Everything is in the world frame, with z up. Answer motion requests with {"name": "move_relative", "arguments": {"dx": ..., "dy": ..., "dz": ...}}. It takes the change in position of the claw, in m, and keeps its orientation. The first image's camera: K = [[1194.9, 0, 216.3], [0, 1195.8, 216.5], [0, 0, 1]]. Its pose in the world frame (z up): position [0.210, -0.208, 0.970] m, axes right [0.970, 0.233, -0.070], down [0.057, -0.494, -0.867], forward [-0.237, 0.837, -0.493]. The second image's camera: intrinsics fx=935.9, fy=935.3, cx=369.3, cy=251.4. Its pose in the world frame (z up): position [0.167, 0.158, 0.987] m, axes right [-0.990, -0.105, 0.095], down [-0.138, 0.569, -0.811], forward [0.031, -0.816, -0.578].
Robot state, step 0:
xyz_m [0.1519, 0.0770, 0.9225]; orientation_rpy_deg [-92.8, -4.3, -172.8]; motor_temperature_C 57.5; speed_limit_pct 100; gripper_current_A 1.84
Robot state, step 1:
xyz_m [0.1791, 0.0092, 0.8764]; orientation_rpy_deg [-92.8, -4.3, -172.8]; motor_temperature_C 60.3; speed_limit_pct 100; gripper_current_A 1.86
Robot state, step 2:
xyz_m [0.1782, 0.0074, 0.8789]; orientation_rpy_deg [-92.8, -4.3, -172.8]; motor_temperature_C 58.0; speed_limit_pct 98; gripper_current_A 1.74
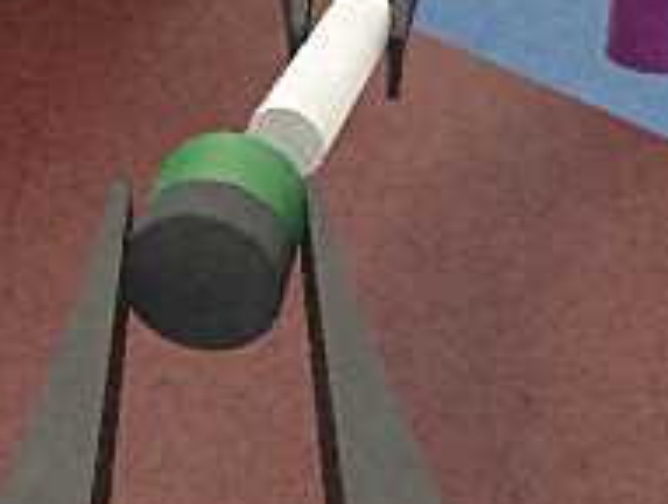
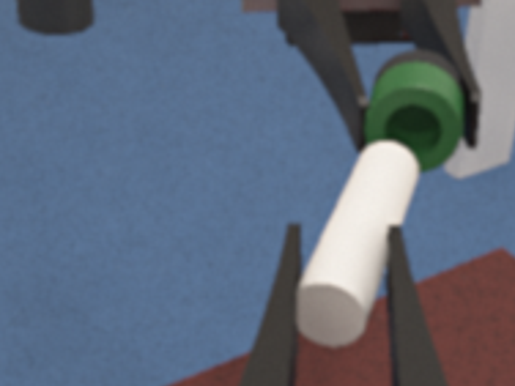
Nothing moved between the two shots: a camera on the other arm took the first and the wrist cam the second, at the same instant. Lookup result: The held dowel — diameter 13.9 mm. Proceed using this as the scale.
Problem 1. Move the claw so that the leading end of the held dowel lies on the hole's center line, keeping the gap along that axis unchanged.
{"name": "move_relative", "arguments": {"dx": -0.0046, "dy": -0.0001, "dz": 0.0009}}

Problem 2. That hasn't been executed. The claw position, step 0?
[0.1519, 0.0770, 0.9225]
